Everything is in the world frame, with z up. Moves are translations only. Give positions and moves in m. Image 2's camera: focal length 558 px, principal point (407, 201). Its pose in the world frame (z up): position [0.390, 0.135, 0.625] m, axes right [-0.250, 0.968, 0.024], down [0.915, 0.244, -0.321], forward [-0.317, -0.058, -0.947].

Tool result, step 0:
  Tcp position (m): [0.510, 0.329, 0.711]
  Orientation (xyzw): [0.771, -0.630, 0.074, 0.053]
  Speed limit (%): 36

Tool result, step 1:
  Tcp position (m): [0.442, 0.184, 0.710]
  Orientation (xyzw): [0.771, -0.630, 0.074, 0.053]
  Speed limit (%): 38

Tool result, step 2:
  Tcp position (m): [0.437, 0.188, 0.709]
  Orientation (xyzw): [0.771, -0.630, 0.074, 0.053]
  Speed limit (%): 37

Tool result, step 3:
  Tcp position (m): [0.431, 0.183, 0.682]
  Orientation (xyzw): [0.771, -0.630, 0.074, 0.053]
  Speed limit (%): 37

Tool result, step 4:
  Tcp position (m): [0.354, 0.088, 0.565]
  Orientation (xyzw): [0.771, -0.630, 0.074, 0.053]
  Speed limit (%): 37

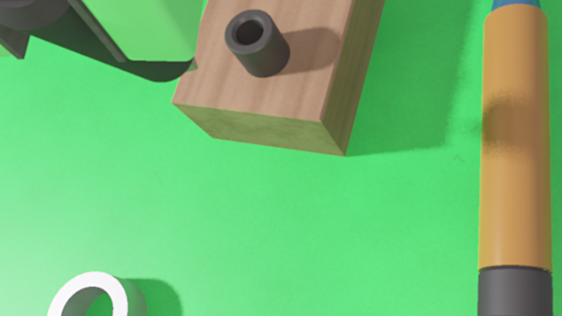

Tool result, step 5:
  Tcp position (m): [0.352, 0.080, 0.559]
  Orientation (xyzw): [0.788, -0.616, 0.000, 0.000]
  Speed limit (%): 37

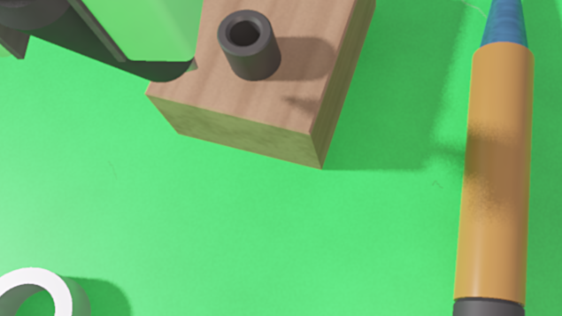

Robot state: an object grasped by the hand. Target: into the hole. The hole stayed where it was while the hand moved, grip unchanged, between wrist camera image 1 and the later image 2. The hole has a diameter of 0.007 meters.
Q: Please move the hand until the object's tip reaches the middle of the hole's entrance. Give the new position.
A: [0.339, 0.086, 0.557]
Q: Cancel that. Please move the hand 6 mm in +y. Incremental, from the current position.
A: [0.000, 0.006, 0.000]
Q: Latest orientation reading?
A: [0.788, -0.616, 0.000, 0.000]
